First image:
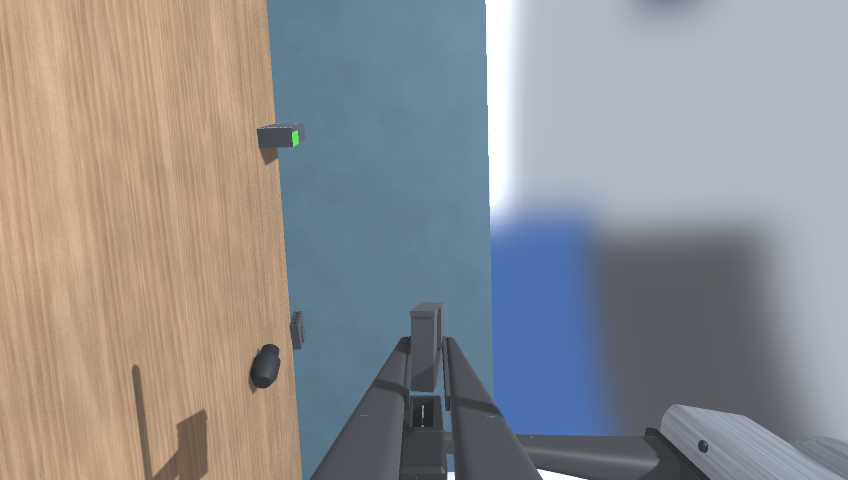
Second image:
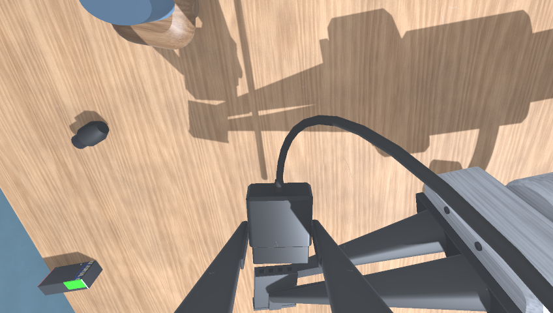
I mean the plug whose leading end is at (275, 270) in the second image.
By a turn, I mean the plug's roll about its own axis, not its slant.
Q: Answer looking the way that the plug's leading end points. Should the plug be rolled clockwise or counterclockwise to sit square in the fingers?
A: counterclockwise
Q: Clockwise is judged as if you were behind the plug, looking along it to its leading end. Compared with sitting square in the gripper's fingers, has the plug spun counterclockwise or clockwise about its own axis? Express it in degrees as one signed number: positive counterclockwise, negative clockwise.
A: -8
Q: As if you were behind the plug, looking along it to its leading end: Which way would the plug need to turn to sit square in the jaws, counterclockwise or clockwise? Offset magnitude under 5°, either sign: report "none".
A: counterclockwise
